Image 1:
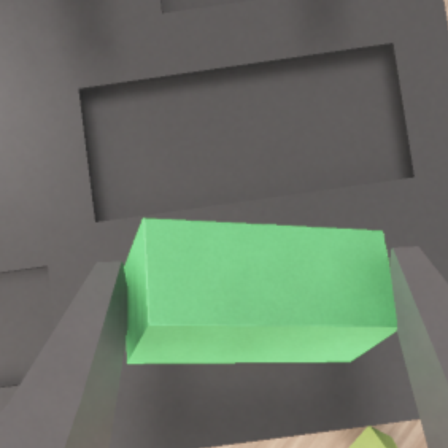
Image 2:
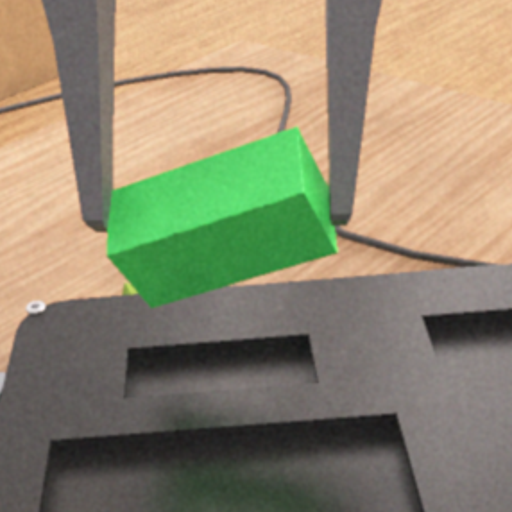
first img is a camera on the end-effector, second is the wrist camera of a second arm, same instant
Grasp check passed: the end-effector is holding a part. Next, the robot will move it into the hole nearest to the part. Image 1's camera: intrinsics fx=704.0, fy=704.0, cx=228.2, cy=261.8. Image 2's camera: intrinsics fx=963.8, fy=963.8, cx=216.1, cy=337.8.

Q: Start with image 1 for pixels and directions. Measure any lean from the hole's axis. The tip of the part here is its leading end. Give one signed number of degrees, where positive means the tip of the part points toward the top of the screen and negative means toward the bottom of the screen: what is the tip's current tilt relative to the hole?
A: -20.4
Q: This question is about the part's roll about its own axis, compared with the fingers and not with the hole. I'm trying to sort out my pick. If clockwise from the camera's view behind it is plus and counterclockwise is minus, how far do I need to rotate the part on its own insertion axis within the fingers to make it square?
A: 3.8°
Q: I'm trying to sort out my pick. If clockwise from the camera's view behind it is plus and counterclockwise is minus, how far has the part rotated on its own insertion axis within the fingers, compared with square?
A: -3.8°
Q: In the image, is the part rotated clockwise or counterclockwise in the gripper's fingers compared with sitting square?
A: counterclockwise
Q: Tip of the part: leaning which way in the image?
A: Left
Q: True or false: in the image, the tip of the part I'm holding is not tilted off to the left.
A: False
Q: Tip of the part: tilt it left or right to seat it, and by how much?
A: Right by 18.0°
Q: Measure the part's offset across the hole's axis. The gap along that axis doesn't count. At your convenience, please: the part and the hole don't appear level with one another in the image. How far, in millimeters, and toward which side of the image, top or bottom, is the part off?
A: Toward the bottom, 6.6 mm
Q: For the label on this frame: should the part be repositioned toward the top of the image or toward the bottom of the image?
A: Top
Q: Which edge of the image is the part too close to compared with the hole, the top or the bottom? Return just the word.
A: bottom
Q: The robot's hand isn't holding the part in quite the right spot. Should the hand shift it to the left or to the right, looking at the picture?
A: It should shift it to the right.
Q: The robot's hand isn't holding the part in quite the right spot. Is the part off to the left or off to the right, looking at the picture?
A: It's off to the left.
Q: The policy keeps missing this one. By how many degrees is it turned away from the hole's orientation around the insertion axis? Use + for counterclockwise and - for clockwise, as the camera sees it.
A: -5.2°
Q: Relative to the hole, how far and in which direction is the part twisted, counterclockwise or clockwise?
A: It's twisted 5.2° clockwise.
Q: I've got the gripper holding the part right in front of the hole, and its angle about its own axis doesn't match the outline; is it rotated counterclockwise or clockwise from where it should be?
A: It's rotated 5.2° clockwise from where it should be.
